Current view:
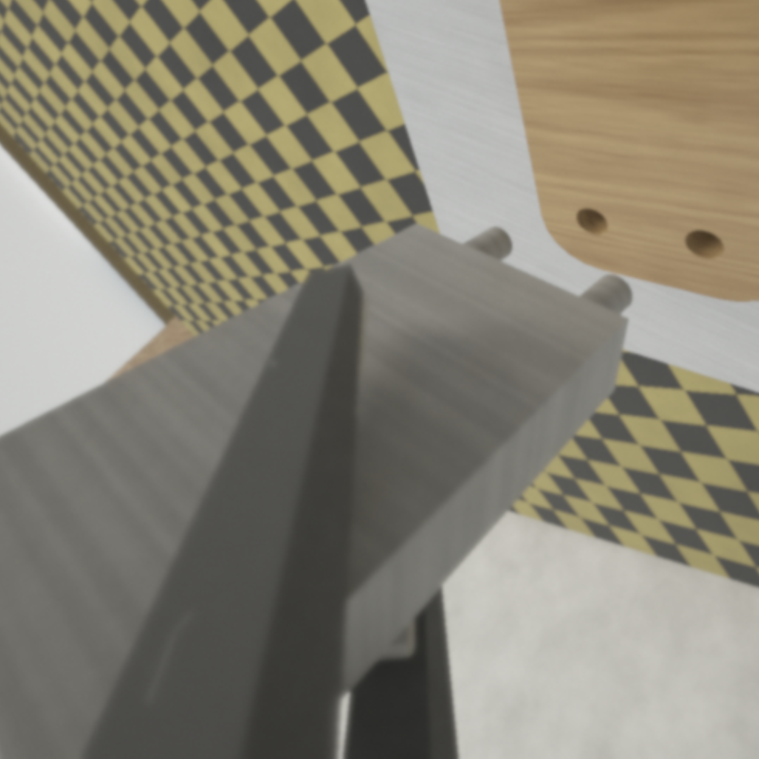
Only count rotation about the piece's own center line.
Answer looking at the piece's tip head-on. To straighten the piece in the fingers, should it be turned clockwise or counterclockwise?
Clockwise
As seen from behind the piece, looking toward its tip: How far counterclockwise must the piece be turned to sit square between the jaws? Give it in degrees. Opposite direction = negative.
8
